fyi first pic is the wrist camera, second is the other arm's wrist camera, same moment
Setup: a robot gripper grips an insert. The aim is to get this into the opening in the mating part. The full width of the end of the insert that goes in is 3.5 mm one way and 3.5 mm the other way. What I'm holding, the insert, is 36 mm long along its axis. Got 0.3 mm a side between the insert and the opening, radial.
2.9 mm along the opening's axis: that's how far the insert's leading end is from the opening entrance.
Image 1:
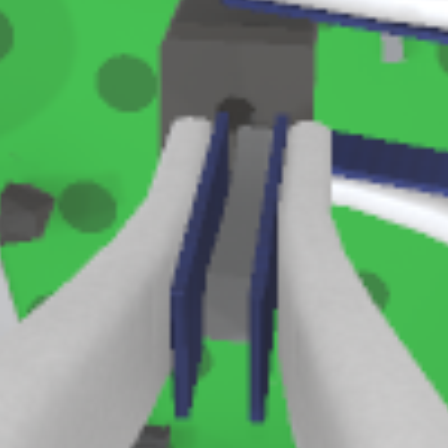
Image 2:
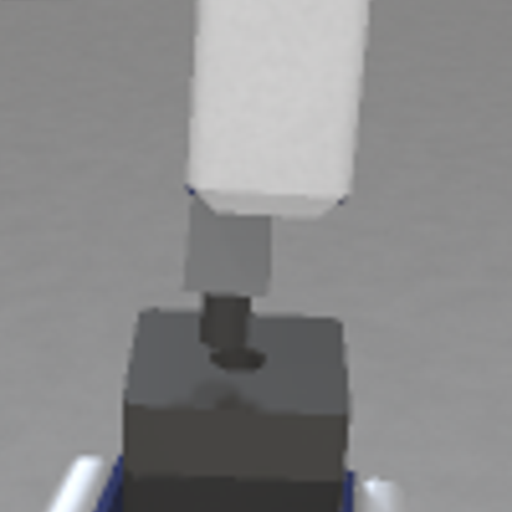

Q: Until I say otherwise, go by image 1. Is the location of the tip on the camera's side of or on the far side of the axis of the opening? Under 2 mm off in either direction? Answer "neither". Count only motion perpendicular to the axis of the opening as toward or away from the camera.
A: neither
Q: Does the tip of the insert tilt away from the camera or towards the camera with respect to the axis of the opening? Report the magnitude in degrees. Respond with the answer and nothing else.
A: 0°
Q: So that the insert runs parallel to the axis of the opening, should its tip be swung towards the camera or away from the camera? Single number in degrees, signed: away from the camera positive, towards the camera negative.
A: 0
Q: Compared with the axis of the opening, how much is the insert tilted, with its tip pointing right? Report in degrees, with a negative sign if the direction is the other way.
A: 1
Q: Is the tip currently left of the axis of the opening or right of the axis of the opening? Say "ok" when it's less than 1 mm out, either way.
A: right
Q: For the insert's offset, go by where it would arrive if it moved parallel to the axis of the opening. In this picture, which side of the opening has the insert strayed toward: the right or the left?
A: It has strayed toward the right.
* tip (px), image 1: (261, 137)
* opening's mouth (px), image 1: (235, 115)
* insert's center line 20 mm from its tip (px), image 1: (246, 221)
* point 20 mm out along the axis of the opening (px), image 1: (219, 196)
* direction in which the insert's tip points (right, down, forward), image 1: [-0.04, -0.31, 0.95]
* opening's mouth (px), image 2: (238, 358)
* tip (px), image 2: (224, 340)
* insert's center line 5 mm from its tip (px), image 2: (227, 277)
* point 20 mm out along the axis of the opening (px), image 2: (253, 107)
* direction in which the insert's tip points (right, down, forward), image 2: [-0.11, 0.90, 0.43]
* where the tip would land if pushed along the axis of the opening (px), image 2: (222, 375)
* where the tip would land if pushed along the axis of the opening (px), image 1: (262, 126)
